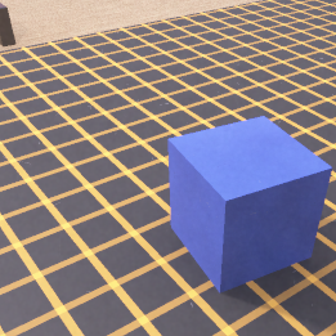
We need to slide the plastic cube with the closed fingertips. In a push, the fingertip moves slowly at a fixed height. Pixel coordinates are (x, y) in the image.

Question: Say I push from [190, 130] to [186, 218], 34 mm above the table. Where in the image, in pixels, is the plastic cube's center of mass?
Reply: [242, 200]

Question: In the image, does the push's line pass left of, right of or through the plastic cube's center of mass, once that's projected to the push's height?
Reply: Left of it

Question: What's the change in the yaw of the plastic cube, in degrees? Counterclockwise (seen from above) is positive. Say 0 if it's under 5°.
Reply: 47
